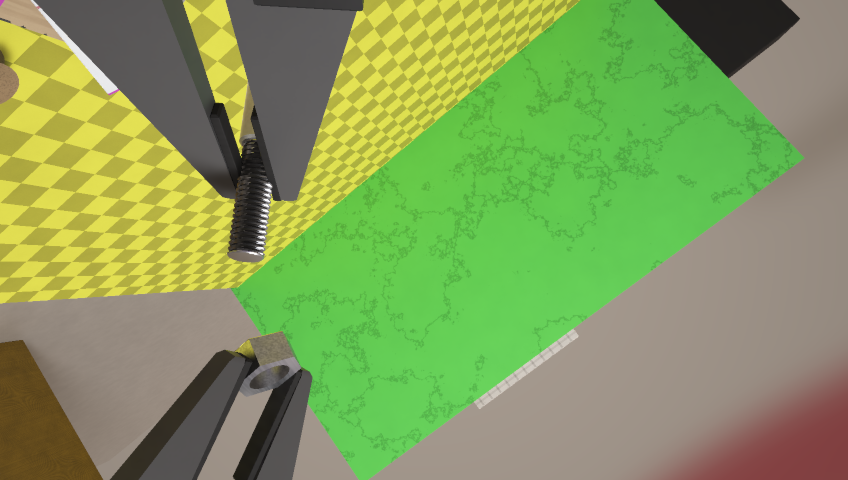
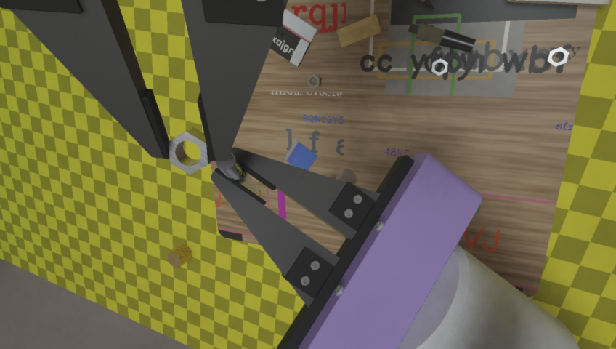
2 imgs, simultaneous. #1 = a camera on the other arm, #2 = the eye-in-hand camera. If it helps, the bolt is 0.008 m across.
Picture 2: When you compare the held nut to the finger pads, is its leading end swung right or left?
Right
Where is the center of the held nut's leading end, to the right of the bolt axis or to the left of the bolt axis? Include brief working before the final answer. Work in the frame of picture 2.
Leading end at (195, 147), bolt at (225, 160)
Gap along the axis ≈ 19.4 mm
Pushed straight on, it lands at (208, 160)
Its miss has a component of 16.6 px left
Scale that way ≈ 2.53 px/mm
Offset = 16.6 / 2.53 = 6.6 mm
Answer: Left
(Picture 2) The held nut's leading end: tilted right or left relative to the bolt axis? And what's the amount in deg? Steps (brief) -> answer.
Leading end at (195, 147)
10 mm back along its center line: (184, 156)
If it were straight, that would be at (186, 139)
The difference has a component of 2.9 px left
At about 3.13 px/mm, that's 2.9 / 3.13 = 0.9 mm
Its rear end leans asin(0.9 / 10) = 5° that way, so its leading end points right
Answer: Right, 5°
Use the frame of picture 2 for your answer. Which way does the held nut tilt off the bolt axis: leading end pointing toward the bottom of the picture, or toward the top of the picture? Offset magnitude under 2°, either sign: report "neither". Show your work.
Leading end at (195, 147)
10 mm back along its center line: (184, 156)
If it were straight, that would be at (186, 139)
The difference has a component of 15.9 px toward the bottom of the picture
At about 3.01 px/mm, that's 15.9 / 3.01 = 5.3 mm
Its rear end leans asin(5.3 / 10) = 32° that way, so its leading end points toward the top of the picture
Answer: Up
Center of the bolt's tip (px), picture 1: (245, 257)
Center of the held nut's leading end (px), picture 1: (258, 350)
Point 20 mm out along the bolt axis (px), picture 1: (233, 349)
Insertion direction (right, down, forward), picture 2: [-0.02, 0.20, 0.98]
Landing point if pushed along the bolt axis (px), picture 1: (268, 265)
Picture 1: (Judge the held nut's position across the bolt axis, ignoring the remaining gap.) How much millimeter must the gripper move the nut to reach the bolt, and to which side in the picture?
5.0 mm to the left
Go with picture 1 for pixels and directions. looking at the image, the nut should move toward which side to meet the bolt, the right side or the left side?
the left side
